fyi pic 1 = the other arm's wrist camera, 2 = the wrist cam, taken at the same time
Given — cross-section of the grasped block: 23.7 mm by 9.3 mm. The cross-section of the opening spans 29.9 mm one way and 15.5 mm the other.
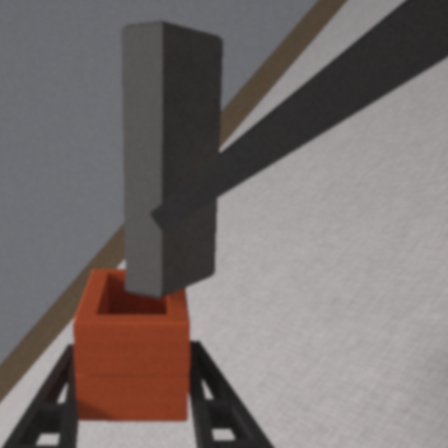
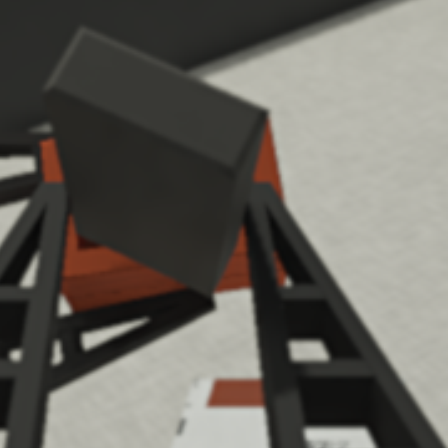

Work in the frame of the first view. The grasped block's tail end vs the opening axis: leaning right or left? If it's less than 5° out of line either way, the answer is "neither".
neither

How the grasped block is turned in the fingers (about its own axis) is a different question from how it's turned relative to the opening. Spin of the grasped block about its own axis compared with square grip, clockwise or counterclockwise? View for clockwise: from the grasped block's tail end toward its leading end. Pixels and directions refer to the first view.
clockwise

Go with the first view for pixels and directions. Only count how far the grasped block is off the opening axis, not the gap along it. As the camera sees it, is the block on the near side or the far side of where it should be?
the near side

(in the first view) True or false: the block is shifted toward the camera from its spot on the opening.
True

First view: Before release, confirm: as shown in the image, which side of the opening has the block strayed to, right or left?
Right

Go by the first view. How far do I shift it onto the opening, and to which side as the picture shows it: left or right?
8.7 mm to the left

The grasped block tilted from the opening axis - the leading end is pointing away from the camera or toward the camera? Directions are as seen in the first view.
toward

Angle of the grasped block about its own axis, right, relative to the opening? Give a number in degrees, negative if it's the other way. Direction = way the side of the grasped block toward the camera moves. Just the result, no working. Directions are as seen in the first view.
-33
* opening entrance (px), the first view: (135, 292)
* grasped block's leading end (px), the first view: (172, 285)
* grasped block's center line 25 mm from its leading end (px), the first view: (173, 172)
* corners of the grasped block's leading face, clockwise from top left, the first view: (131, 293), (183, 273), (210, 277), (160, 298)
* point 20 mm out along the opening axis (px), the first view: (134, 206)
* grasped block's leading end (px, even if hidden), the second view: (156, 241)
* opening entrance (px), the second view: (164, 193)
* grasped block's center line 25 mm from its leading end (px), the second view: (156, 185)
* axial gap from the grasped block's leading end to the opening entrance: 2.5 mm
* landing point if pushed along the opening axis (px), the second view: (157, 245)
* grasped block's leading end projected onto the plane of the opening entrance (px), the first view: (172, 295)

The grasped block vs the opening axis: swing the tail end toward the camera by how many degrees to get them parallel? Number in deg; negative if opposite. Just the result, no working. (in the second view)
0

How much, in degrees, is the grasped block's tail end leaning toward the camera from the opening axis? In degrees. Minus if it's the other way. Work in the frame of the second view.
0
